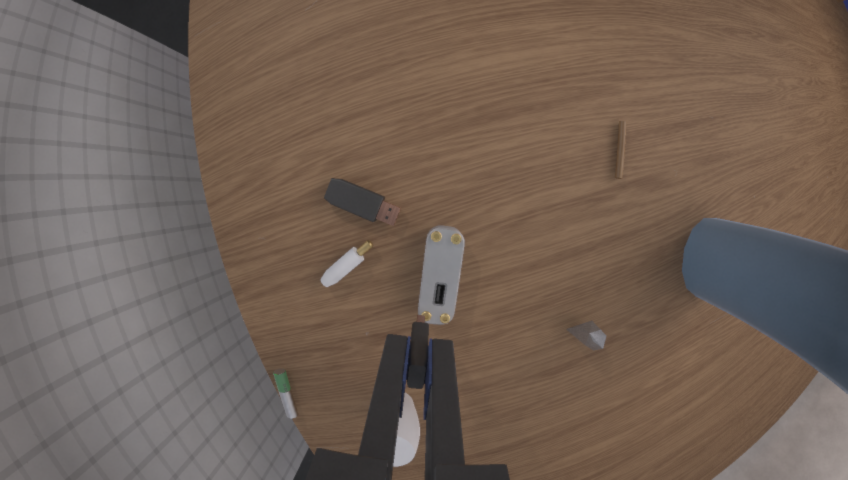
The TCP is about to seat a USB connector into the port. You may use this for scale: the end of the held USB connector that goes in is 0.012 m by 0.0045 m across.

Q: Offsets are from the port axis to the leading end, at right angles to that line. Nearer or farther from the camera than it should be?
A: farther

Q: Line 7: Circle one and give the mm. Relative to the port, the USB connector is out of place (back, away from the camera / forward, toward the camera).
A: Back, away from the camera, 14.0 mm
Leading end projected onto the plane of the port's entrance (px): (421, 315)
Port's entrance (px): (439, 294)

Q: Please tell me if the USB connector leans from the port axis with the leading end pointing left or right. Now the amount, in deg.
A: 1° left
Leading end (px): (420, 323)

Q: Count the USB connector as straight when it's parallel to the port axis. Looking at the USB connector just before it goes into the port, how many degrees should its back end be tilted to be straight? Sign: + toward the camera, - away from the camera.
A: +7°

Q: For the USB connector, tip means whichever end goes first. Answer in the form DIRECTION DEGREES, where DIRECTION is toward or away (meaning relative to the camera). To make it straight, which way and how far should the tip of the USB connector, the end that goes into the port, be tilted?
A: away 7
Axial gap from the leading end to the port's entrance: 13.8 mm
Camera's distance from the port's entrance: 18.8 cm
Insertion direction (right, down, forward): [0.03, -0.11, 0.99]
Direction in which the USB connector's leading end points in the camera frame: [0.02, -0.24, 0.97]
